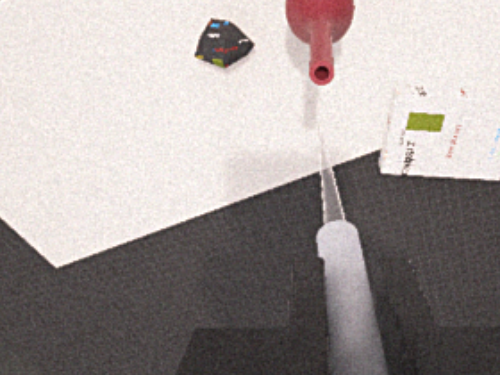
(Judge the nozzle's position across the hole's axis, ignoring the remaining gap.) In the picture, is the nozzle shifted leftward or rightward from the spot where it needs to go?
It's shifted leftward.
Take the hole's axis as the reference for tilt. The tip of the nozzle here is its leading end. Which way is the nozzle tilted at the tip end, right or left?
Left
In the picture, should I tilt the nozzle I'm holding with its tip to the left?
No
